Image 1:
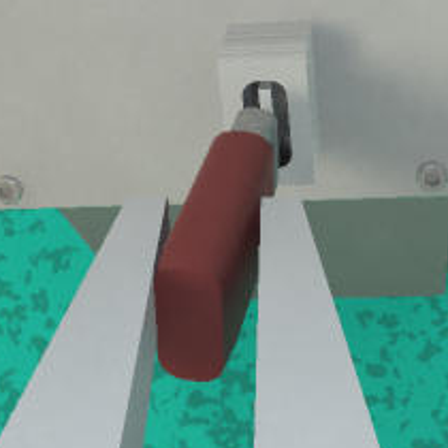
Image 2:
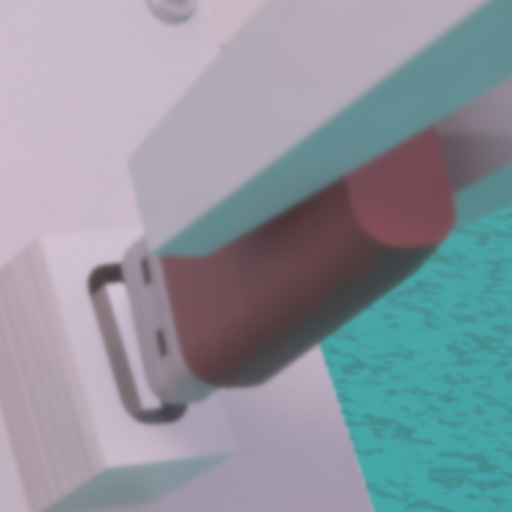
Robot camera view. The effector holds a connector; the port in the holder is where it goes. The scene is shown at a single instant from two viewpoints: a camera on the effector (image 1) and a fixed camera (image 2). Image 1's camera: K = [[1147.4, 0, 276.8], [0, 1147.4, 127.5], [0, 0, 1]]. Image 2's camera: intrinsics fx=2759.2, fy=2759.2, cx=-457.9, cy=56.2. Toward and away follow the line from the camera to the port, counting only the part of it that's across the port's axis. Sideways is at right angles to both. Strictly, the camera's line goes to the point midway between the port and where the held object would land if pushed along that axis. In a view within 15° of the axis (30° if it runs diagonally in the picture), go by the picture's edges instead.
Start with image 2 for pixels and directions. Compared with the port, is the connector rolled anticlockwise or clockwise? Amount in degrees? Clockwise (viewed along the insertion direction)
5° clockwise

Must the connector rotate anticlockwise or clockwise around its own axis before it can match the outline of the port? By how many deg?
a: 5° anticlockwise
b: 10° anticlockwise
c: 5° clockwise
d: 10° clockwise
a

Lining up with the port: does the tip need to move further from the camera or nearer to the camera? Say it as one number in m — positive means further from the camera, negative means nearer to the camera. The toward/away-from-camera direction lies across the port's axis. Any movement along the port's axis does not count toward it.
0.0013

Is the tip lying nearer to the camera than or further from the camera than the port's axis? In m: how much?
0.0013 m nearer

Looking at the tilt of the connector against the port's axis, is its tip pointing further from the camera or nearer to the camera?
Further

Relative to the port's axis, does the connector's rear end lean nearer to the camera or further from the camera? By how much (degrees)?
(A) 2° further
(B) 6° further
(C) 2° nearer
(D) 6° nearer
D
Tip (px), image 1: (257, 150)
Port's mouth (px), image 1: (267, 125)
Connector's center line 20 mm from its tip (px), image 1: (231, 217)
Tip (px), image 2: (166, 323)
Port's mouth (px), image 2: (137, 342)
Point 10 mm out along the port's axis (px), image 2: (186, 306)
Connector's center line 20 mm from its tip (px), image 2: (253, 250)
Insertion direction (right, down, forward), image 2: [-0.30, 0.44, 0.85]
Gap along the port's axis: 0.0075 m
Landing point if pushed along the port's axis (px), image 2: (129, 349)
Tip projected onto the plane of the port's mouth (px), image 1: (261, 129)
